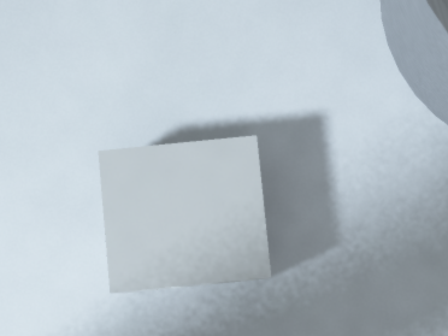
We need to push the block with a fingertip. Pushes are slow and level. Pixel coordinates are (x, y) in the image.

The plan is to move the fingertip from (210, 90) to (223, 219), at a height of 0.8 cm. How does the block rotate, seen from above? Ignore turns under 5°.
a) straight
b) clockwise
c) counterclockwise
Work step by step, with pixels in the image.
In the image, it goes mostly down.
The center of mass is at (187, 217).
The push's line passes right of the center of mass.
Pushing down, right of the center of mass, turns it clockwise.
Answer: b
